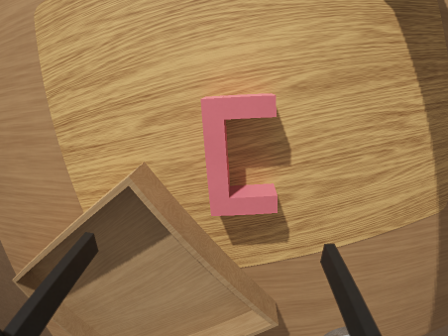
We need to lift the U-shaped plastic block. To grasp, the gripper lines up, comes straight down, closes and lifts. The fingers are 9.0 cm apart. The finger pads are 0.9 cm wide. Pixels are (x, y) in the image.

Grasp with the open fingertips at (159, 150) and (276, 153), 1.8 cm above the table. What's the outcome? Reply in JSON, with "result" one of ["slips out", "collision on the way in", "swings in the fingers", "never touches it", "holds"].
{"result": "holds"}
